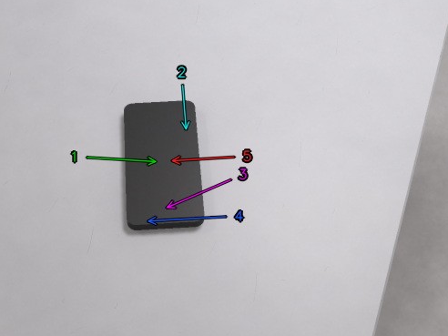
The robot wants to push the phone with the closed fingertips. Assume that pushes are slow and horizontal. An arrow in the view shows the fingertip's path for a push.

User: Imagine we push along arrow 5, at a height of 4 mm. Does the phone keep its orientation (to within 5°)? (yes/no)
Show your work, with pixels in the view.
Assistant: The push goes from [234, 157] to [172, 160].
In the view, it goes mostly left.
The center of mass is at [162, 162].
The push's line passes through the center of mass.
Pushing left, through the center of mass, slides it with almost no turn.
Answer: yes
